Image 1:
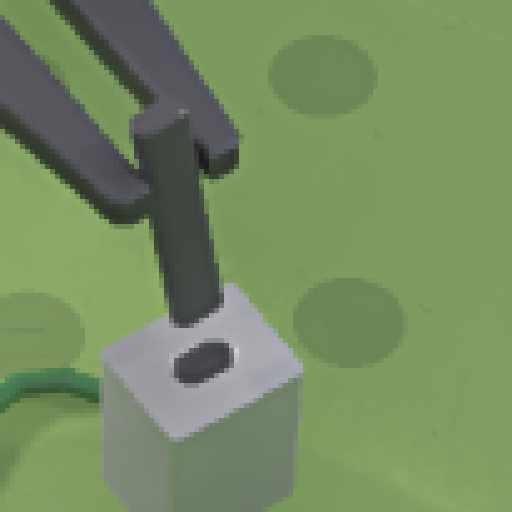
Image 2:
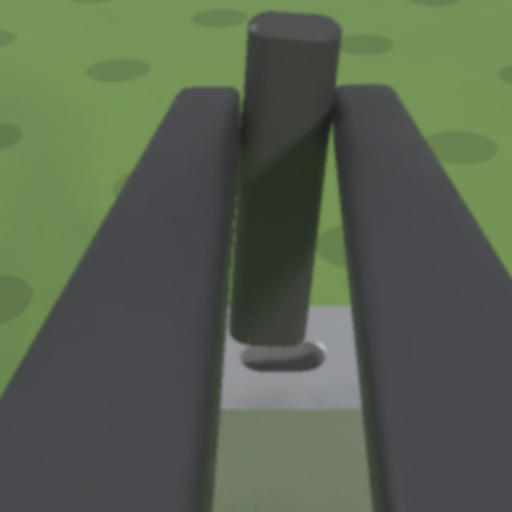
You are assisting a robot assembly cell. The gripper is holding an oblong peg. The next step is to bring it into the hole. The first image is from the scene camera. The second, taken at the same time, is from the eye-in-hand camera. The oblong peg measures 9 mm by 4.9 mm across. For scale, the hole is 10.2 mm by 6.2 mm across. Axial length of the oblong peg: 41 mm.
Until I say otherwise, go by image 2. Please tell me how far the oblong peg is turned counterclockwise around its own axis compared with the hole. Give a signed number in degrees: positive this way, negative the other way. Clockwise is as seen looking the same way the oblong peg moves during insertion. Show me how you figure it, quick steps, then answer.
Across its tip, its midline runs from x=232, y=332 to x=301, y=335
Matched to the hole, that would run from x=232, y=331 to x=301, y=336
So it's rolled about 1° counterclockwise
Final answer: 1
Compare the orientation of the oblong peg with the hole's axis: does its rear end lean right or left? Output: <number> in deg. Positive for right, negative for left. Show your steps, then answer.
Tip at x=267, y=333
30 mm back along its center line: x=287, y=116
If it were straight, that would be at x=260, y=94
The difference has a component of 25.6 px right
At about 9.91 px/mm, that's 25.6 / 9.91 = 2.6 mm
Its rear end leans asin(2.6 / 30) = 5° that way, so its tip points left
Final answer: 5
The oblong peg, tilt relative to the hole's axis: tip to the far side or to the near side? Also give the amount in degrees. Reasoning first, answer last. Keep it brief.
Tip at x=267, y=333
30 mm back along its center line: x=287, y=116
If it were straight, that would be at x=260, y=94
The difference has a component of 18.4 px to the near side
At about 3.95 px/mm, that's 18.4 / 3.95 = 4.7 mm
Its rear end leans asin(4.7 / 30) = 9° that way, so its tip points to the far side
Final answer: Far side, 9°
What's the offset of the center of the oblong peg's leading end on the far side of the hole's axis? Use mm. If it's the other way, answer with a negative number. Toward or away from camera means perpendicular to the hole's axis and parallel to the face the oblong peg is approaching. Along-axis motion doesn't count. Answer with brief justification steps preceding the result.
Image 2: tip at x=267, y=333, hole at x=283, y=354
Image 1: tip at x=197, y=310, hole at x=203, y=360
Let g be the gap along the axis, d the offset away from image 2's camera, and s the offset to the right in image 2
s ≈ -1.8 mm
In image 2 it looks 2.3 mm out along the axis: 0.8 g + 0.6 d + 0.01 s = 2.3
In image 1 it looks 7.3 mm out along the axis: 0.61 g - 0.63 d - 0.49 s = 7.3
Solving: g = 6.1 mm, d = -4.3 mm
Final answer: -4.3
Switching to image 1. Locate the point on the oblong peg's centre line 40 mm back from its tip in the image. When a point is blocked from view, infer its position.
x=157, y=116
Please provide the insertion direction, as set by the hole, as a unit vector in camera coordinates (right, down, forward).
[0.01, 0.48, 0.87]
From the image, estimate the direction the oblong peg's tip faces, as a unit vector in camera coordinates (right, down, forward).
[0.17, 0.54, 0.82]
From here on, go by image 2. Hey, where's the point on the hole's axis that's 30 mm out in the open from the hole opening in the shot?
x=278, y=130
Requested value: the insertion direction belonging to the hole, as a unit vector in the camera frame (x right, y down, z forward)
[0.01, 0.91, 0.42]
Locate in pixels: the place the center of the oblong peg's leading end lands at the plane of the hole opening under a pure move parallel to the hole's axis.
x=268, y=377
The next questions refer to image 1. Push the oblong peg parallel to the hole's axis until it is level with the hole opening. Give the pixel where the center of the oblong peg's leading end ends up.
x=196, y=336
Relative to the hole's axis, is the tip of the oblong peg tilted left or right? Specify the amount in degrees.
Right, 9°
